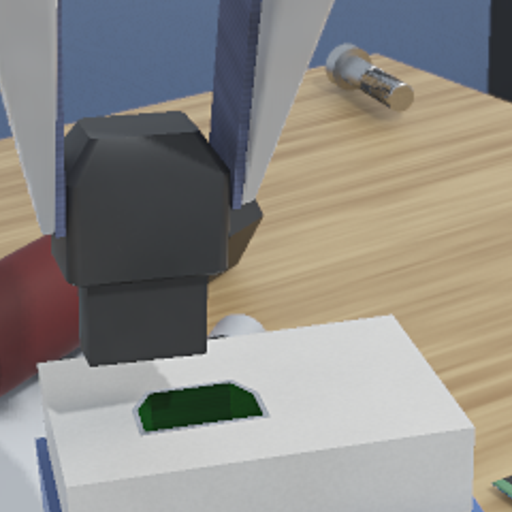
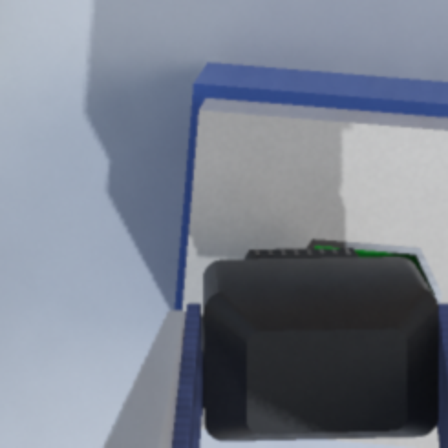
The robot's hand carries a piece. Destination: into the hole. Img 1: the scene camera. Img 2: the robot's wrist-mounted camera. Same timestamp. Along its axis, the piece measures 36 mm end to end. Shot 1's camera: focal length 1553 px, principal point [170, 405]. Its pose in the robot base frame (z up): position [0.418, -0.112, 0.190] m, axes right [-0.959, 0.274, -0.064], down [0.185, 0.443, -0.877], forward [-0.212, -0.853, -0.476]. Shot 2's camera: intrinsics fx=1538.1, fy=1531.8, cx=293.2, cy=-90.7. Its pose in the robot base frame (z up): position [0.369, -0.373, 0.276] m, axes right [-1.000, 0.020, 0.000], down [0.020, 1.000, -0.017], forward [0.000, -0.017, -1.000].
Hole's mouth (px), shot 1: [197, 405]
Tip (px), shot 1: [139, 345]
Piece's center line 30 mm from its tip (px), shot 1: [138, 163]
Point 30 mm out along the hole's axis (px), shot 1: [186, 232]
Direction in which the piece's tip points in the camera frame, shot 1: [0.00, 0.88, 0.47]
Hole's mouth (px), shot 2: [362, 297]
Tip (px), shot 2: [301, 296]
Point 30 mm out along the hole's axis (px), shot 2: [373, 359]
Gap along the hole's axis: 11.2 mm
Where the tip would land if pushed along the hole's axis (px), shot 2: [300, 276]
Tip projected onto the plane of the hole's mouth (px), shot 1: [144, 406]
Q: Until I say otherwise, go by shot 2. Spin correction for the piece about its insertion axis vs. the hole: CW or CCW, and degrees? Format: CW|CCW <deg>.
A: CW 5
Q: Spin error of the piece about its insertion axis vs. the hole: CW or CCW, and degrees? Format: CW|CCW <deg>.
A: CCW 5
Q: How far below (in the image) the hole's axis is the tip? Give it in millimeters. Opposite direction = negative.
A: -2.7
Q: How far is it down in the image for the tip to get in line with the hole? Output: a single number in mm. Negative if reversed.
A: 2.7
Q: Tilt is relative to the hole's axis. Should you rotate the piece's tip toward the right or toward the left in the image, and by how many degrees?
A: Toward the right, 4°
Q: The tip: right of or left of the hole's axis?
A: Left
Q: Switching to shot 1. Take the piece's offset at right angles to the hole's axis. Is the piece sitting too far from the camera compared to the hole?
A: Yes
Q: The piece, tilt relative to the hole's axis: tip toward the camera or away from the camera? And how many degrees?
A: 0°
